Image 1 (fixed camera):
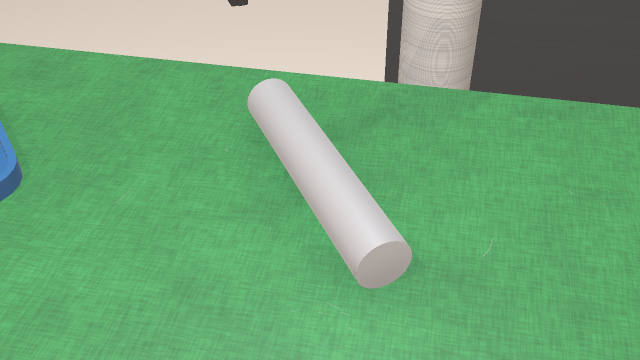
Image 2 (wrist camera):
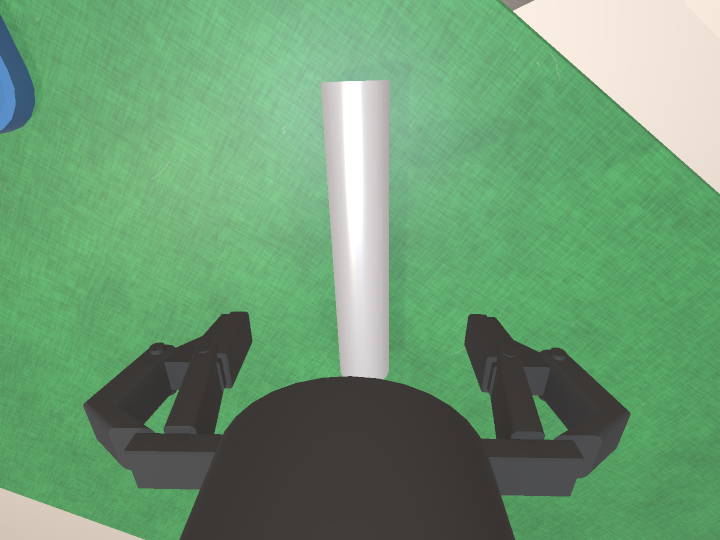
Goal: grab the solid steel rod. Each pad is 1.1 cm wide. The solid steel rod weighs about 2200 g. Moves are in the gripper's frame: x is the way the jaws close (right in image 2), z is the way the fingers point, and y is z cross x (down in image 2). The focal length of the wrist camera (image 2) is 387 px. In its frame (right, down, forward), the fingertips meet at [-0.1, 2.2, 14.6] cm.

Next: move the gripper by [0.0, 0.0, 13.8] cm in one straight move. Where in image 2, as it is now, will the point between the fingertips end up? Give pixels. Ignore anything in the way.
[362, 214]

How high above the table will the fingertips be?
1.6 cm

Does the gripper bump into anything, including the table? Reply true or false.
false

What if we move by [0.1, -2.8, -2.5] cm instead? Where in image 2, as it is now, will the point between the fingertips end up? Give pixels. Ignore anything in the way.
[359, 298]

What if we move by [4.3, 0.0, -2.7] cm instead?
[492, 379]

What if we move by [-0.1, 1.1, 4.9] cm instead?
[358, 290]

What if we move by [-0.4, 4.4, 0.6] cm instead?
[349, 403]
